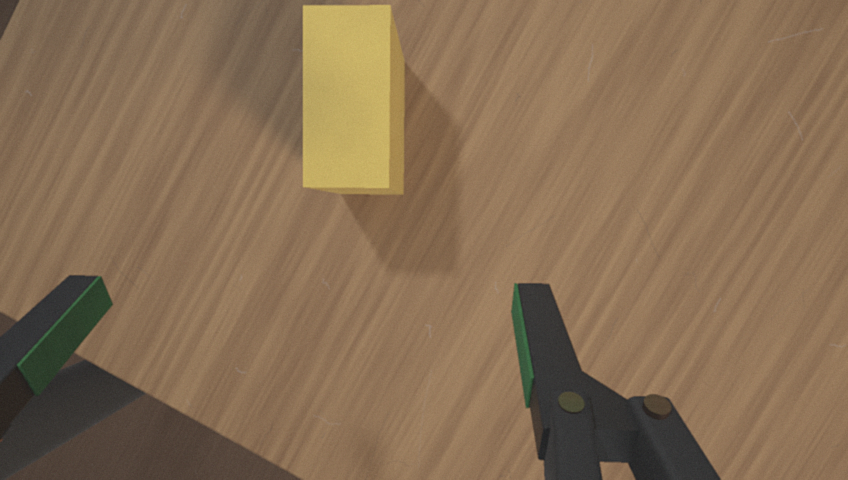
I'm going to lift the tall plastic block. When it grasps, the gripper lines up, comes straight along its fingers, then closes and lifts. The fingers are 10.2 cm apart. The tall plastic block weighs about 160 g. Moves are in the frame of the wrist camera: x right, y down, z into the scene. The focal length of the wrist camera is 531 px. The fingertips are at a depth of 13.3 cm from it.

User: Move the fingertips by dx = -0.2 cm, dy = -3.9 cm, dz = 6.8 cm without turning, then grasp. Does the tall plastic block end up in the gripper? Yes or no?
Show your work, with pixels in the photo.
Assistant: Open fingertips: (208, 171) and (477, 174)
Their height above the table: 8.1 cm
Way in: clear.
Between the pads: nothing. They close 0.3 cm short of it.
Answer: No

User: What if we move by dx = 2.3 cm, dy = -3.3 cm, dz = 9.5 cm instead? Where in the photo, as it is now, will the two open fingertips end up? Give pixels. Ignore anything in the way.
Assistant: (290, 193) and (528, 196)

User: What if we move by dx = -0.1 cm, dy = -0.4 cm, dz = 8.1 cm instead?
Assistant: (224, 261) and (475, 265)
